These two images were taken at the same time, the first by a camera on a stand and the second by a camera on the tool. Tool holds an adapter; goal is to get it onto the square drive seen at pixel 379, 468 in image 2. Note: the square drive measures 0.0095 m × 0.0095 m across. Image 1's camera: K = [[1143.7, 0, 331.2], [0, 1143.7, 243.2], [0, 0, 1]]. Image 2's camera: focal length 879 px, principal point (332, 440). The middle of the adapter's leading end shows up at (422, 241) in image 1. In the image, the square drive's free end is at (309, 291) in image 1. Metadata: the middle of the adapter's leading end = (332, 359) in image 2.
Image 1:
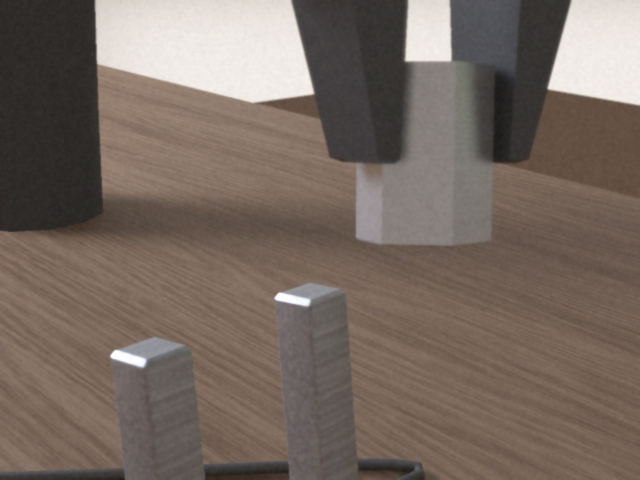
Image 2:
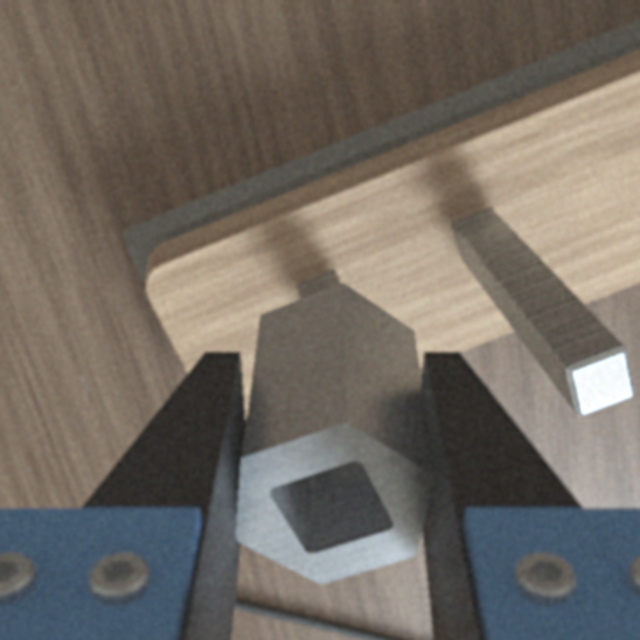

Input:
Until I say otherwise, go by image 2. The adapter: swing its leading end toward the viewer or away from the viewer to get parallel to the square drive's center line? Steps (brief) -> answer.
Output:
Leading end at (332, 359)
20 mm back along its center line: (332, 458)
If it were straight, that would be at (358, 442)
The difference has a component of 9.1 px away from the viewer
At about 7.82 px/mm, that's 9.1 / 7.82 = 1.2 mm
Its back end leans asin(1.2 / 20) = 3° that way, so its leading end points toward the viewer
Answer: away
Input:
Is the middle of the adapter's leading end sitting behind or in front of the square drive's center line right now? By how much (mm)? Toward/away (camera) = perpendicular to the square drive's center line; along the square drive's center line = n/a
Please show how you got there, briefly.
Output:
Image 2: leading end at (332, 359), square drive at (379, 468)
Image 1: leading end at (422, 241), square drive at (309, 291)
Let g be the gap along the axis, d the offset away from image 2's camera, and s the offset to the right in image 2
s ≈ -1.6 mm
In image 2 it looks -14.8 mm out along the axis: 0.58 g + 0.82 d + 0.01 s = -14.8
In image 1 it looks 6.6 mm out along the axis: 0.96 g + 0.21 d - 0.18 s = 6.6
Solving: g = 12.4 mm, d = -26.8 mm
Answer: 26.8 mm in front
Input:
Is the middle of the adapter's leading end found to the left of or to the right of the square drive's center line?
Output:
left
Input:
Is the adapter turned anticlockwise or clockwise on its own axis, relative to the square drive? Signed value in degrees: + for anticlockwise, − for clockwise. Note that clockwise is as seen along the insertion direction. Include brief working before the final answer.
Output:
Across its leading end, its midline runs from (259, 386) to (409, 331)
Matched to the square drive, that would run from (257, 381) to (410, 335)
So it's rolled about 4° anticlockwise
Answer: 4
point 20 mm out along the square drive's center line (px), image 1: (301, 181)
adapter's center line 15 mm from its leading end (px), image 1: (424, 147)
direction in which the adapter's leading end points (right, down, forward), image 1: [-0.01, 1.00, 0.09]
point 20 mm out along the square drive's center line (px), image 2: (406, 549)
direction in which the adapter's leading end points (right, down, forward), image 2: [0.00, -0.61, 0.79]
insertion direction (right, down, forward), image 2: [-0.13, -0.52, 0.84]
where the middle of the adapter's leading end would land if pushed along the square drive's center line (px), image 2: (320, 318)
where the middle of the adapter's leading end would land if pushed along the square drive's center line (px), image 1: (426, 315)
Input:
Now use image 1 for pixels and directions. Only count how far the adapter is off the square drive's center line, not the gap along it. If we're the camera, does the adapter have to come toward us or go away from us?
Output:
away from us
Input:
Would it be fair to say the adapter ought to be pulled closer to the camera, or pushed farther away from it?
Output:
pushed
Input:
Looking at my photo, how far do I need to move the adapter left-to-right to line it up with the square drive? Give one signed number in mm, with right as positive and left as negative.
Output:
-19.7 mm
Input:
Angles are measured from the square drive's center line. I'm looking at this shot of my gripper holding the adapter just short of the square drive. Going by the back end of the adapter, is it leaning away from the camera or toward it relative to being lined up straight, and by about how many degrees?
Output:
Away from the camera, 9°
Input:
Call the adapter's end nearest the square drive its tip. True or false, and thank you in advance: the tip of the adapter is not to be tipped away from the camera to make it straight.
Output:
False
